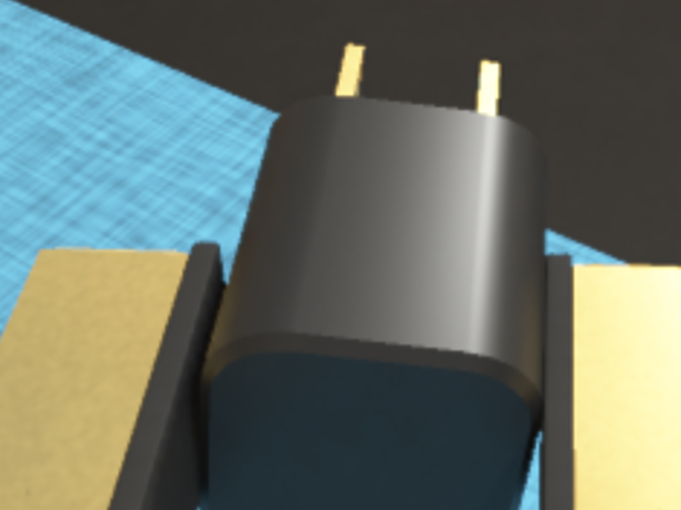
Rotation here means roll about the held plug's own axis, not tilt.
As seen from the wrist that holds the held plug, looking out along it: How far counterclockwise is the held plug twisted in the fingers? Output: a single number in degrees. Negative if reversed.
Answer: -7
